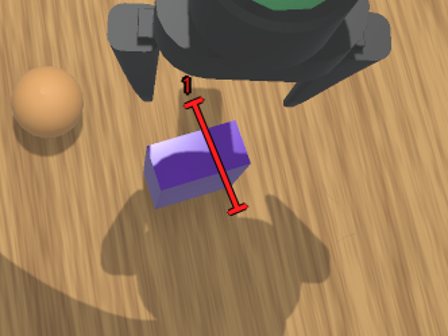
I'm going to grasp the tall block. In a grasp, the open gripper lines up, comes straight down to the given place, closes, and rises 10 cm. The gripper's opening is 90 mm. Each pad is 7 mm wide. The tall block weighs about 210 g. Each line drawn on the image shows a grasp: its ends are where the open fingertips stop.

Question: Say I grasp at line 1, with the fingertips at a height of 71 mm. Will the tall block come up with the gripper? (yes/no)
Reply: yes
